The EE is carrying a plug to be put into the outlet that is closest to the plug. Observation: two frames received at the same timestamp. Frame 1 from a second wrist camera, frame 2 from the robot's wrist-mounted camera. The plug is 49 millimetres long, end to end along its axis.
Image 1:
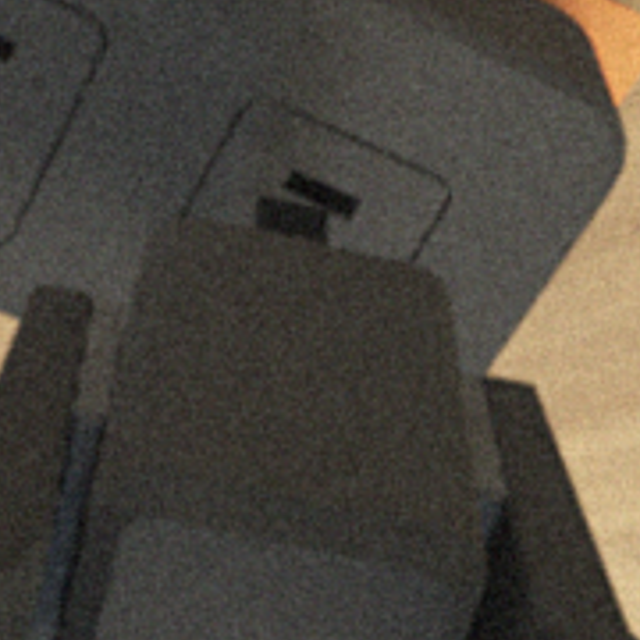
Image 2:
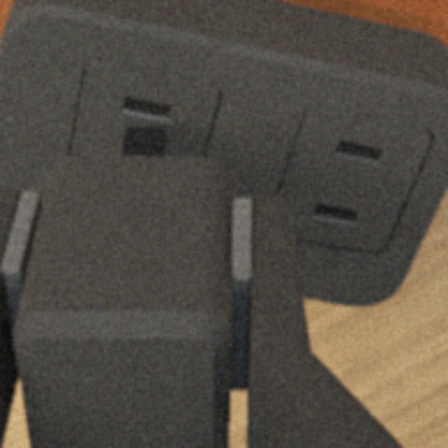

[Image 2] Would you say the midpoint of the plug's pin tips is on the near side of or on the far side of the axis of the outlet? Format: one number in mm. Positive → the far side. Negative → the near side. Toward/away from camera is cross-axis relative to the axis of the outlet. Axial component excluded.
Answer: 0.6

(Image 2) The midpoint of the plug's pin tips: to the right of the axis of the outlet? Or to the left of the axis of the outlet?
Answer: Right

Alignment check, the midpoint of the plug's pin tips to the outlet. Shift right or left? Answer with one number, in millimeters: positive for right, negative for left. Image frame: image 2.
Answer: -1.6

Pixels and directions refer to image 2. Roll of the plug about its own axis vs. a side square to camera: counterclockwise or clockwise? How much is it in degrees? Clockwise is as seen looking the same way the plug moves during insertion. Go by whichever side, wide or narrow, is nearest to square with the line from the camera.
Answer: 6 deg counterclockwise

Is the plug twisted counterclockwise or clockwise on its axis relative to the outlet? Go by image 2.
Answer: Counterclockwise

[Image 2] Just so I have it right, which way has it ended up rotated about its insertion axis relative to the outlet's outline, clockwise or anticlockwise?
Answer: Anticlockwise
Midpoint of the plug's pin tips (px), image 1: (275, 266)
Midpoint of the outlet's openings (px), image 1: (290, 250)
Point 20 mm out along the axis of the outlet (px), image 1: (285, 378)
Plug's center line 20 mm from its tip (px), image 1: (267, 402)
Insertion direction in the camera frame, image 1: [0.04, -0.43, 0.90]
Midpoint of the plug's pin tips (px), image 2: (147, 163)
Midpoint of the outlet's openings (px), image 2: (139, 142)
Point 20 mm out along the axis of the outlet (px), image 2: (131, 222)
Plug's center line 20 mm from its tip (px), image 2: (140, 248)
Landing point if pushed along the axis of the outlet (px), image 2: (149, 146)
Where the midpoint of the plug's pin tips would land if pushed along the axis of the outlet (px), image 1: (276, 240)

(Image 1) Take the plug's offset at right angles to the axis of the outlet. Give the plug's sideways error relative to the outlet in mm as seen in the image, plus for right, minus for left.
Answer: -1.3 mm

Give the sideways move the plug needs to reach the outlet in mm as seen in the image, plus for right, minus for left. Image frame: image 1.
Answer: +1.3 mm
